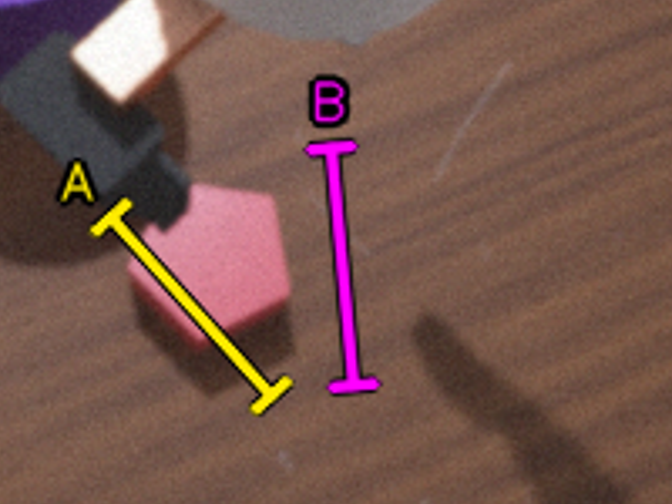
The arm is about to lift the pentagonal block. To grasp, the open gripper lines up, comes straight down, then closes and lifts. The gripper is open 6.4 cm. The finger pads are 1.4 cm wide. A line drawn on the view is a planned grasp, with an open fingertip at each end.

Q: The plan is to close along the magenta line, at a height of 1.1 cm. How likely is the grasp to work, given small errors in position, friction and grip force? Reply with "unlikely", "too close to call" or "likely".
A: unlikely
